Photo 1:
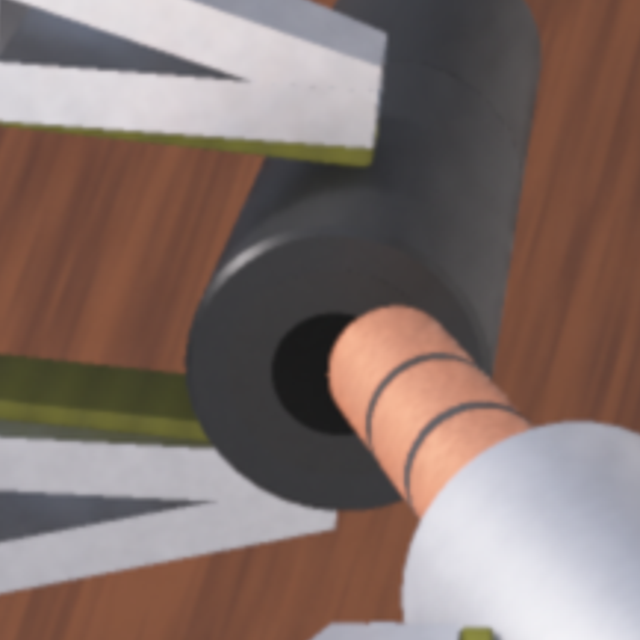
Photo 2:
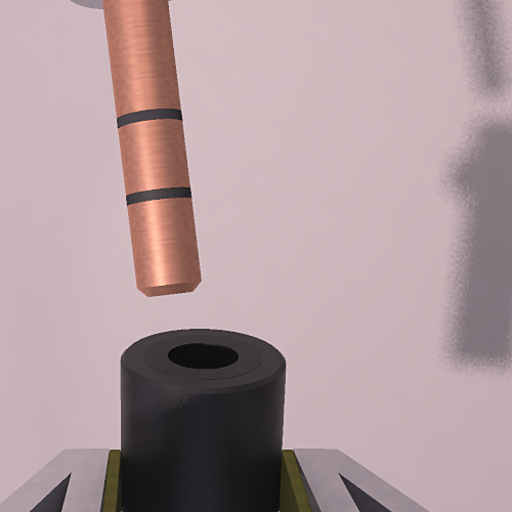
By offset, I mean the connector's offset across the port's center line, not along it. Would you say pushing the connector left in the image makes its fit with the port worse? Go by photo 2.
Yes
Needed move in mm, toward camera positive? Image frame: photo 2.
2.8 mm
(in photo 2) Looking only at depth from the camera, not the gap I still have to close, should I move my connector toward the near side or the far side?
Toward the near side.
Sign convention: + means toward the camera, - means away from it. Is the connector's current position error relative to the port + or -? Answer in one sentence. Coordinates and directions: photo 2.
The error is -.
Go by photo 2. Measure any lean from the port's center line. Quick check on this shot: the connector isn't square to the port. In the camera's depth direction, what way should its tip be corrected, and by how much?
Away from the camera, 18°
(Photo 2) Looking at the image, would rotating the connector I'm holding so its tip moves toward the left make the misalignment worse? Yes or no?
No
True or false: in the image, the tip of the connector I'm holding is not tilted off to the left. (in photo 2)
True
